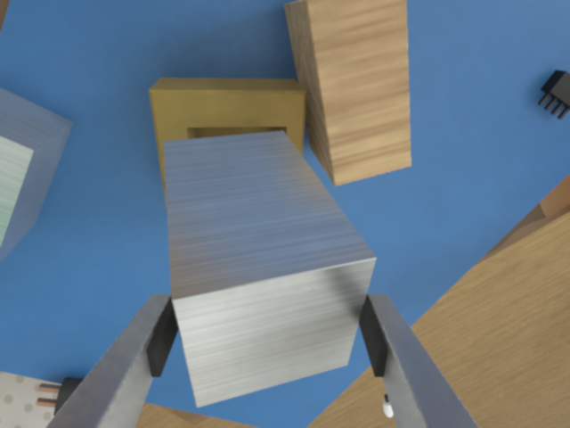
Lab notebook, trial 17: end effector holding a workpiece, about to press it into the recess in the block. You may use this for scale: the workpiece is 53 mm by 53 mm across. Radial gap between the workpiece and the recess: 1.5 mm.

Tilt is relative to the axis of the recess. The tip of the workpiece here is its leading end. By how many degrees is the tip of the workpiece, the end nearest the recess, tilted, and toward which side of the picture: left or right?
9° to the left
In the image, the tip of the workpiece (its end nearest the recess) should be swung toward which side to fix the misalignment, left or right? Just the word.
right
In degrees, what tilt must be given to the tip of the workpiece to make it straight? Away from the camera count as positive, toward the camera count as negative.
+7°
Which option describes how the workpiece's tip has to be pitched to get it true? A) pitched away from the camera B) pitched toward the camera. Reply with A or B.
A
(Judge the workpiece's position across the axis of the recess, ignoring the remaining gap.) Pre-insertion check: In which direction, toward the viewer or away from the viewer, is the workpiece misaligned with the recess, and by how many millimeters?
Toward the viewer, 10.2 mm
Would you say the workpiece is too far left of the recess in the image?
Yes
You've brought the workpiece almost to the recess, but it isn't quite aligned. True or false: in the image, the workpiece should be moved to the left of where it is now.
False
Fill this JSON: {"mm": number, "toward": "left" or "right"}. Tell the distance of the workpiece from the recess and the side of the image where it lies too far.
{"mm": 5.8, "toward": "left"}
